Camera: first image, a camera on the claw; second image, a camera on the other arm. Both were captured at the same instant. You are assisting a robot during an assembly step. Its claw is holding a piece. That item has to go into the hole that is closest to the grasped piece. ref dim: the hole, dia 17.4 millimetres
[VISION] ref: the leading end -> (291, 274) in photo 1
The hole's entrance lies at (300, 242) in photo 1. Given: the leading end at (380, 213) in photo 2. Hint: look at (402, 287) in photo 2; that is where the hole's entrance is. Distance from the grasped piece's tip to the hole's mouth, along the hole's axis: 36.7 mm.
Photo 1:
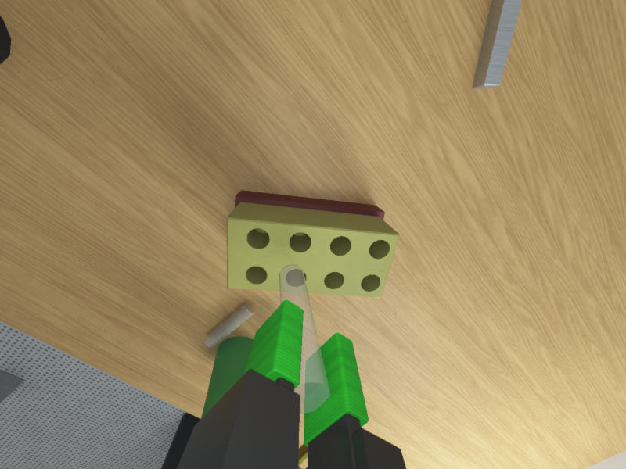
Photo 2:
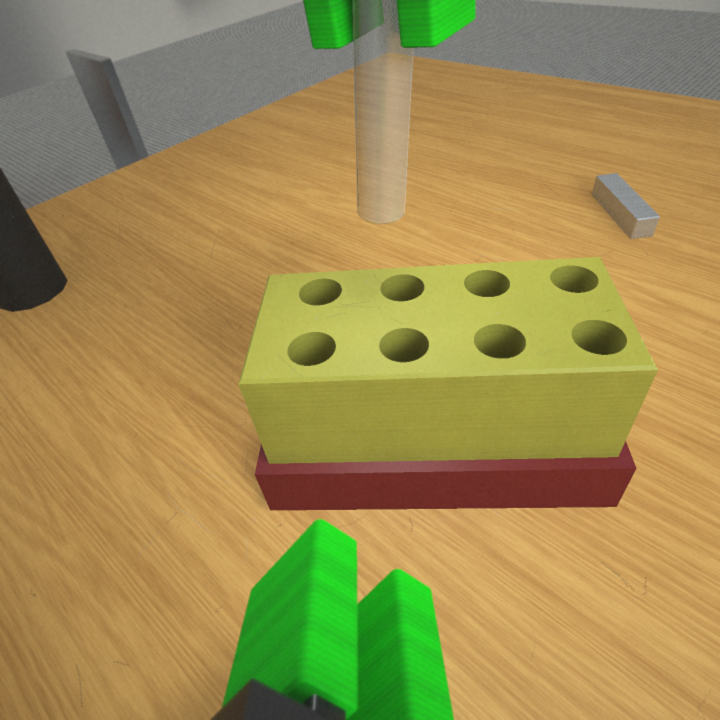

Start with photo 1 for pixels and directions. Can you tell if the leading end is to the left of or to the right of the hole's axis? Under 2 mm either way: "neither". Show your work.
Leading end at (291, 274), hole at (300, 242)
Gap along the axis ≈ 36.7 mm
Pushed straight in, it lands at (291, 250)
Its miss has a component of 8.6 px to the left
Scale that way ≈ 1.27 px/mm
Offset = 8.6 / 1.27 = 6.8 mm
Answer: Left

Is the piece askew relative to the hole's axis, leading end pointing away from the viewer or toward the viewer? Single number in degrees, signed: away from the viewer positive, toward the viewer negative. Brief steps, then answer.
If it were straight, the piece would be seen about 32° from end-on
It's seen about 33° from end-on
Its rear end leans 33 - 32 = 1° away from the viewer, so its leading end points toward the viewer
Answer: -1

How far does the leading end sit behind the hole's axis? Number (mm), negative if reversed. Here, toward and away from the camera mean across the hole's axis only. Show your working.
Photo 1: leading end at (291, 274), hole at (300, 242)
Photo 2: leading end at (380, 213), hole at (402, 287)
Let g be the gap along the axis, d the offset away from photo 1's camera, and s the offset to the right in photo 1
s ≈ -6.8 mm
In photo 1 it looks 20.3 mm out along the axis: 0.4 g + 0.91 d + 0.04 s = 20.3
In photo 2 it looks 25.0 mm out along the axis: 0.8 g - 0.6 d + 0.07 s = 25.0
Solving: g = 36.7 mm, d = 6.5 mm
Answer: 6.5
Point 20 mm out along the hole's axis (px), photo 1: (301, 253)
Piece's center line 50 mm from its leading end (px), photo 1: (299, 335)
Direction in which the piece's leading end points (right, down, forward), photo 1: [-0.15, -0.39, 0.91]
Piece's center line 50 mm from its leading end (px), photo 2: (383, 42)
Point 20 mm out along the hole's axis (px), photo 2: (400, 243)
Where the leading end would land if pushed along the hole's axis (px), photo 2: (387, 299)

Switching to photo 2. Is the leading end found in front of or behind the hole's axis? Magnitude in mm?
In front, 6.9 mm

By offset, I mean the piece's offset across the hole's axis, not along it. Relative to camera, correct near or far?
Far
